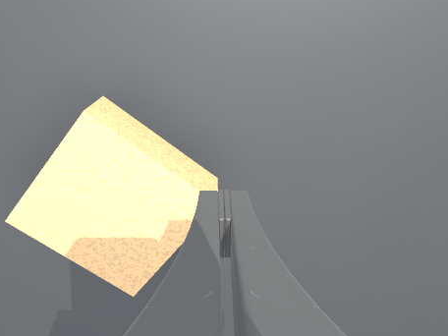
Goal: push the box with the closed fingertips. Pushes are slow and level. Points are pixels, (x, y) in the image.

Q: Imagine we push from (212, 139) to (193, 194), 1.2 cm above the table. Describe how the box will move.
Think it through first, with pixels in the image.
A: In the image, it goes mostly down.
The center of mass is at (118, 198). Projected to the push's height, it's at (120, 194).
The push's line passes right of the center of mass.
Pushing down, right of the center of mass, turns it clockwise.
Answer: It slides, and turns clockwise by about 20° (seen from above).
